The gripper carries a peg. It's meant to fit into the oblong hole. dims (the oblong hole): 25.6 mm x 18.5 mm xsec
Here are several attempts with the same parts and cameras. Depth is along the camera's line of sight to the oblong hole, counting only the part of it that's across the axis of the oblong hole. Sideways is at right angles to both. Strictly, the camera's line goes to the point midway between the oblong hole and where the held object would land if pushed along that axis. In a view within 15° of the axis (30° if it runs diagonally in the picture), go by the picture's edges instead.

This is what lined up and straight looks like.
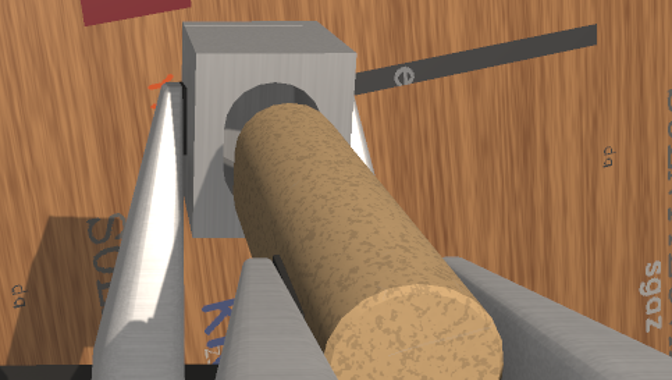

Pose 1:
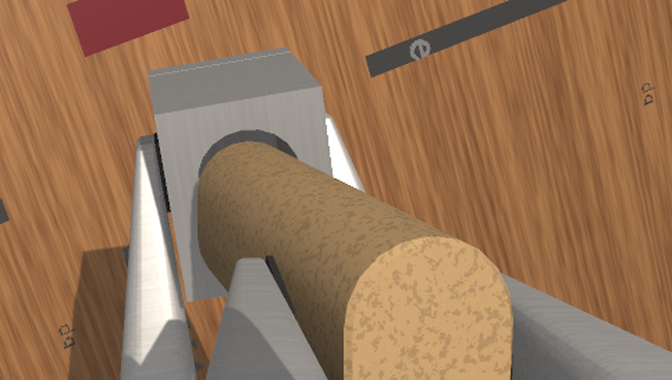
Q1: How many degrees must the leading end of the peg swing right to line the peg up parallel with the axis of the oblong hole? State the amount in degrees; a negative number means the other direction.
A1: 11
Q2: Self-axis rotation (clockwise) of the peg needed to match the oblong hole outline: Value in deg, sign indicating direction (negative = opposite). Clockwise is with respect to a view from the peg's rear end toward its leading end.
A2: -10
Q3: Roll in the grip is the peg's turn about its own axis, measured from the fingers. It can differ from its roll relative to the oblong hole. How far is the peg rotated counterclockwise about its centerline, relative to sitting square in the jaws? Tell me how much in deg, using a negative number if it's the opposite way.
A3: 1
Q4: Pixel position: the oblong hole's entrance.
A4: [252, 197]
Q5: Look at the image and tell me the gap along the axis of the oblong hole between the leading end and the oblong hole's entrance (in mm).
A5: 3.8

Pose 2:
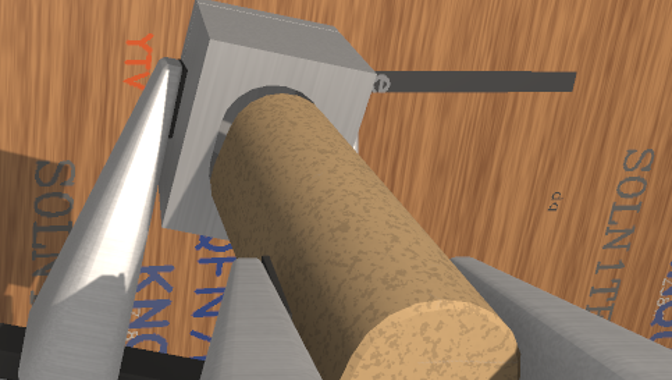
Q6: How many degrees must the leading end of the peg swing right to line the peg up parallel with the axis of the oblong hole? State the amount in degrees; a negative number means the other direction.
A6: 4
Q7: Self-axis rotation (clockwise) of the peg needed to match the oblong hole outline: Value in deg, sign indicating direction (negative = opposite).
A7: -8
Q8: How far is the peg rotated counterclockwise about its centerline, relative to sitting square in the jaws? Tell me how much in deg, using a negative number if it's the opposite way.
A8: -20
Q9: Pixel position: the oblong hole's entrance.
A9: [266, 153]
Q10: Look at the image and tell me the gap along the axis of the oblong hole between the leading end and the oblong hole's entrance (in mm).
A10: 3.4

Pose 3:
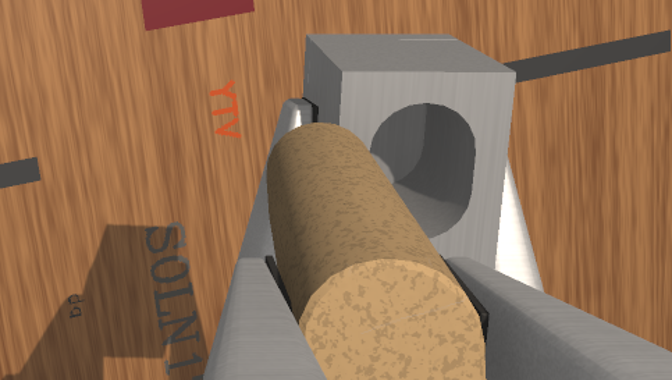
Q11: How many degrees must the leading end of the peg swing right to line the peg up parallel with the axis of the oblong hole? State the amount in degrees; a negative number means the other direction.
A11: -6
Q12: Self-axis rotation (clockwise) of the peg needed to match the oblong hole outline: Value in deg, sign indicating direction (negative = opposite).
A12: 5
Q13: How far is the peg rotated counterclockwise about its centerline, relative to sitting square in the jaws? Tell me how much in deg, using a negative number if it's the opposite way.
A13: 5
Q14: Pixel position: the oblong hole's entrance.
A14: [420, 173]
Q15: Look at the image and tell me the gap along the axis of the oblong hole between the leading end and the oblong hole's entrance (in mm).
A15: 1.7

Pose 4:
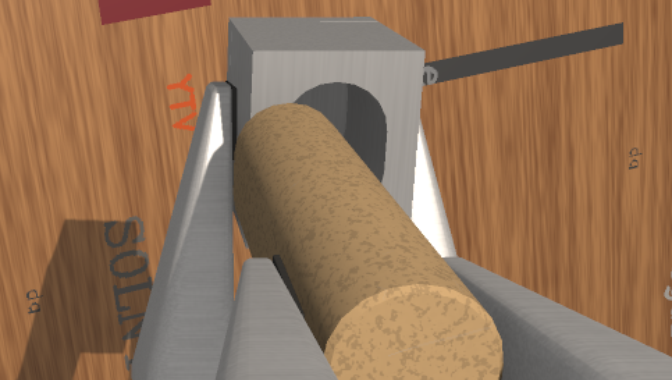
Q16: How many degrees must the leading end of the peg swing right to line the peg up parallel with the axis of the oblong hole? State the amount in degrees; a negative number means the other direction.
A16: 0
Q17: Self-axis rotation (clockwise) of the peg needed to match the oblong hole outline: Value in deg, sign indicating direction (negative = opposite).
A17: 0
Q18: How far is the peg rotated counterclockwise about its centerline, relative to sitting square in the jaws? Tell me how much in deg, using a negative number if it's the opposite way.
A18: 0
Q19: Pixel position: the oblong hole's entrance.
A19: [333, 152]
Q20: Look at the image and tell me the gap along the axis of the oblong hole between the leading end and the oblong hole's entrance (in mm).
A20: 2.1

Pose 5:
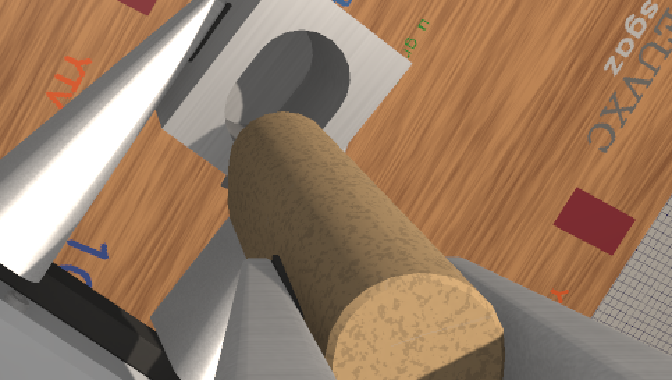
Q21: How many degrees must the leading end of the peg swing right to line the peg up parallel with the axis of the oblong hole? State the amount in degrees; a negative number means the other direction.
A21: -1
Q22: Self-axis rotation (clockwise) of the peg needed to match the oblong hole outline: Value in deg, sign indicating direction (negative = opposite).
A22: 37
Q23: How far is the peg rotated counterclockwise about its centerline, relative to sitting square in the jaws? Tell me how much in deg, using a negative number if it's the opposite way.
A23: 0
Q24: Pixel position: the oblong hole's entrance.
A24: [287, 96]
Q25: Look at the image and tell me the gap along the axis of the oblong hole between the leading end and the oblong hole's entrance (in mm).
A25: 8.2

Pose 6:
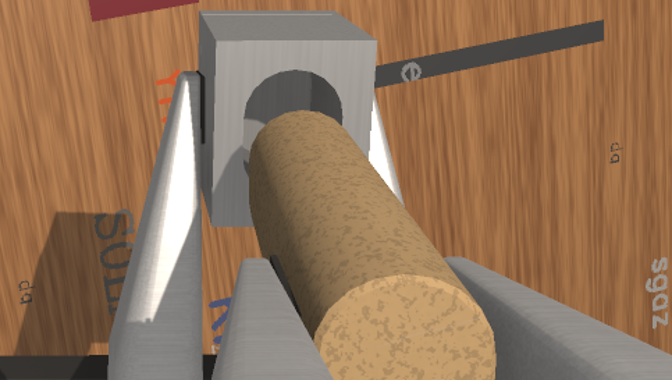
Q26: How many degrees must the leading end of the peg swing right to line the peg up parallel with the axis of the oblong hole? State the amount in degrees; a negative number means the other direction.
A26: -2
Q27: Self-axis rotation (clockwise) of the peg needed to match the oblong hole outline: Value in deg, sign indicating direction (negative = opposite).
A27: 2
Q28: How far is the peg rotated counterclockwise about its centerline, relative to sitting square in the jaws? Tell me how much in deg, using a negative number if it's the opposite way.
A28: 2
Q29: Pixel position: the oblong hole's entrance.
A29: [292, 135]
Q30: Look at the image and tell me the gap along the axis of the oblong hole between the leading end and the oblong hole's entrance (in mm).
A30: 12.1

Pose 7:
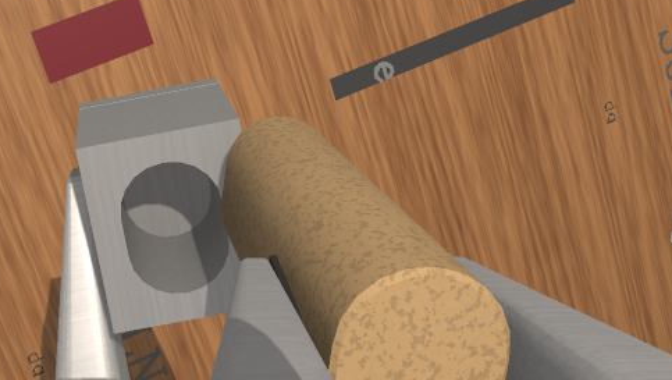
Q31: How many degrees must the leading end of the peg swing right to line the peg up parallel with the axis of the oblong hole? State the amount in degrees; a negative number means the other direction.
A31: 2
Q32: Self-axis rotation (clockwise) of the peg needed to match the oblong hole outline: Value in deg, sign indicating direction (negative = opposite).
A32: -16
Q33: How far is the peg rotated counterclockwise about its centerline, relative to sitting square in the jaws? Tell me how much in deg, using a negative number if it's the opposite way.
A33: -6
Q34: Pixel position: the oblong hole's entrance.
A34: [175, 228]
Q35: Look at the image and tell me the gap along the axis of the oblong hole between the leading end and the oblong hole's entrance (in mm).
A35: 4.2
